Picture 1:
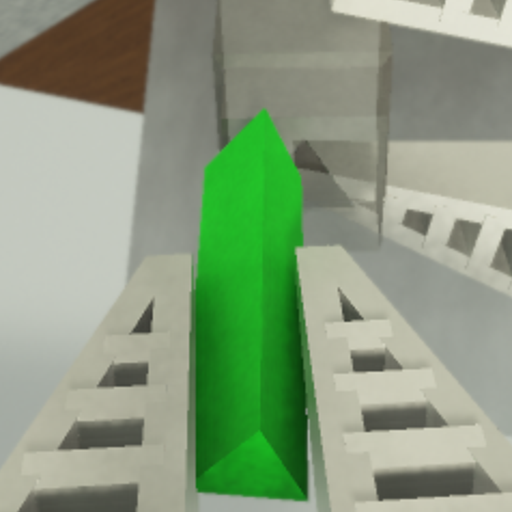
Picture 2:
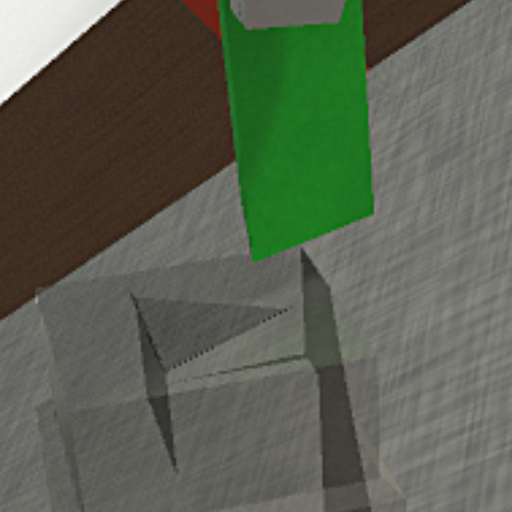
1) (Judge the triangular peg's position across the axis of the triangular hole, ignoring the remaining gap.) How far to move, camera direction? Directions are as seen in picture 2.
7.3 mm toward the camera.
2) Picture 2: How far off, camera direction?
7.3 mm too far from the camera.
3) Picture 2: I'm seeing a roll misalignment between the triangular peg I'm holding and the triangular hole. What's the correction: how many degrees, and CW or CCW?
9.5° CCW
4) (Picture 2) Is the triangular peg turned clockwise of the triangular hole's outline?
Yes.
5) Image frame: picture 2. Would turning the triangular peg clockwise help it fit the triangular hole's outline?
No.
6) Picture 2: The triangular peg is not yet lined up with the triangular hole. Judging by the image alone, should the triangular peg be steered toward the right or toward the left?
Toward the left
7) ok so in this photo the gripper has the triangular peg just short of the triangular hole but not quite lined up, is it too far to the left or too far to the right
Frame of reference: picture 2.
too far to the right
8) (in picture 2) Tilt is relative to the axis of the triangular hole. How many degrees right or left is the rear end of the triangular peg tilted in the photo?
2.5° left.
